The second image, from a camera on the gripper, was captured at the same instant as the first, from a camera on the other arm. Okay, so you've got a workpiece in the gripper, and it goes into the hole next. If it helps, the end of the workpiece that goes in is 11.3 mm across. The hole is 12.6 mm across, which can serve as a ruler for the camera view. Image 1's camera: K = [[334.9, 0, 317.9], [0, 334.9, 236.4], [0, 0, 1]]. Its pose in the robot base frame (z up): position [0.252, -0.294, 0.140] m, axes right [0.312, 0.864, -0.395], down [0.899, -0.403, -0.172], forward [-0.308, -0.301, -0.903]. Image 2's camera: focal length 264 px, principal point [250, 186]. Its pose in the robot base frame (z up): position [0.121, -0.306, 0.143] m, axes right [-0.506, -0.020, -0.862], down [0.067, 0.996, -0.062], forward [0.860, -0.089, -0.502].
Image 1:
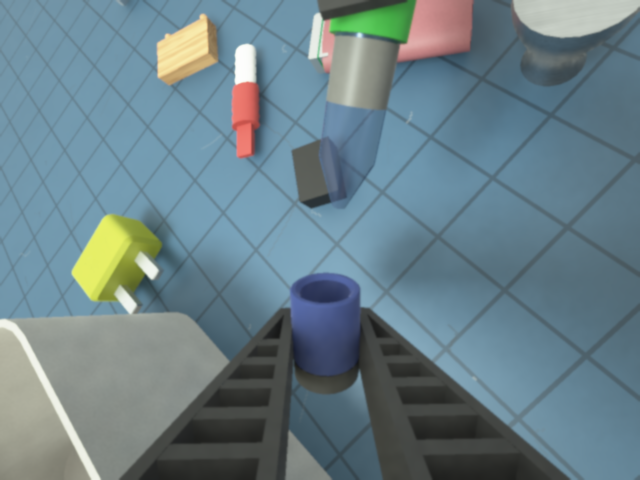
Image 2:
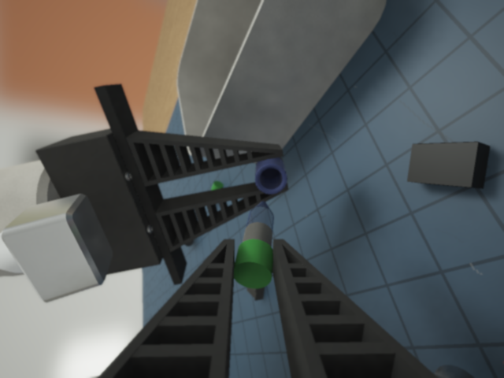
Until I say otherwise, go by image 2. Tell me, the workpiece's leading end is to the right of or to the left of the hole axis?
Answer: Left
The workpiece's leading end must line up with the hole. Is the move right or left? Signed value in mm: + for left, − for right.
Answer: -4.5
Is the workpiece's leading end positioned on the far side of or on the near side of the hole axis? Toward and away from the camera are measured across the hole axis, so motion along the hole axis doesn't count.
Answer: Far side
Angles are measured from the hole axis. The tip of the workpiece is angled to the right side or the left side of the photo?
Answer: It is angled to the right side.
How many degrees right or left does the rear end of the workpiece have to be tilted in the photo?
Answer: 6° right.
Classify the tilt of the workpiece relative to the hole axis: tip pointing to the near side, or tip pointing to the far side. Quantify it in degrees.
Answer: Near side, 10 deg
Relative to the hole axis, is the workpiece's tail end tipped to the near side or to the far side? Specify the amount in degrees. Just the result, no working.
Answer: Far side, 10 deg
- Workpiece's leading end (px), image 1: [338, 206]
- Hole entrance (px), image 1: [325, 287]
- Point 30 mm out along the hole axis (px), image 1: [322, 165]
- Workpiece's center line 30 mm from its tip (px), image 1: [366, 46]
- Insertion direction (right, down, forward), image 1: [0.02, 0.94, 0.34]
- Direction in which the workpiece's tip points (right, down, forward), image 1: [-0.13, 0.89, 0.45]
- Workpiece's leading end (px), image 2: [263, 203]
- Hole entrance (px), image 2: [271, 179]
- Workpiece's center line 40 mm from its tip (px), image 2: [252, 271]
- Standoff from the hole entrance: 21.9 mm
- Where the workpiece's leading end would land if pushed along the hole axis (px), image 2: [263, 186]
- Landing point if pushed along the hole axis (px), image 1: [339, 296]
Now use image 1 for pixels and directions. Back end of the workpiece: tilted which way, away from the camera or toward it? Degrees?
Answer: Toward the camera, 7°
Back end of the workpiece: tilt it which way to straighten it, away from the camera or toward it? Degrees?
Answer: Away from the camera, 7°
